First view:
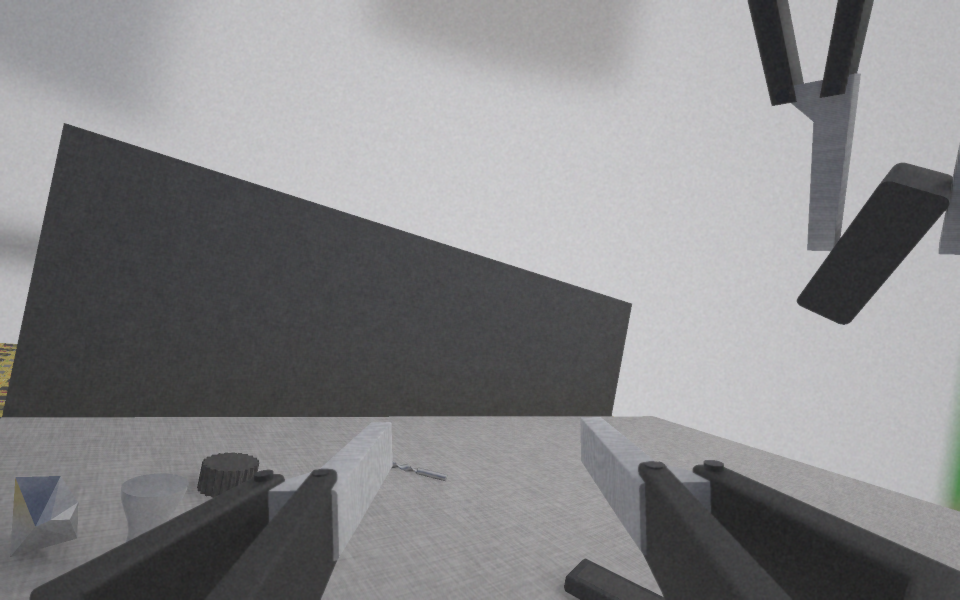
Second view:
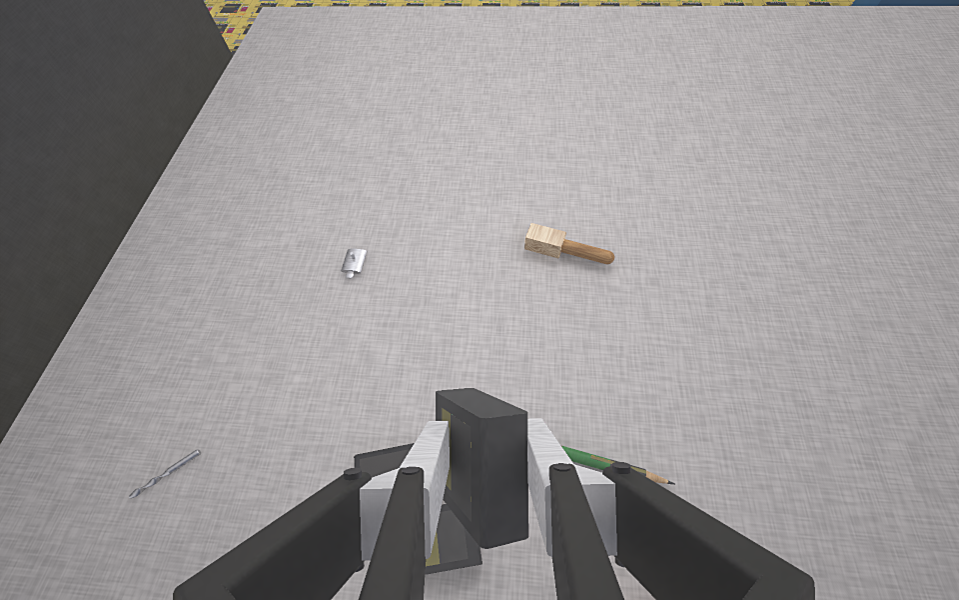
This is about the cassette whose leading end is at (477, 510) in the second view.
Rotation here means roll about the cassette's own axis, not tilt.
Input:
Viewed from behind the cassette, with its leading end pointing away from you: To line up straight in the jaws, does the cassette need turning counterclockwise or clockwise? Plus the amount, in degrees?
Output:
24° clockwise

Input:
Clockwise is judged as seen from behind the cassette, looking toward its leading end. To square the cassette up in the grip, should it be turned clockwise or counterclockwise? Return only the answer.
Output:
clockwise

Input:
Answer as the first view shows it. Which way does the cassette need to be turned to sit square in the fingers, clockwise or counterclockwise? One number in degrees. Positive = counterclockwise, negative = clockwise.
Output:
24
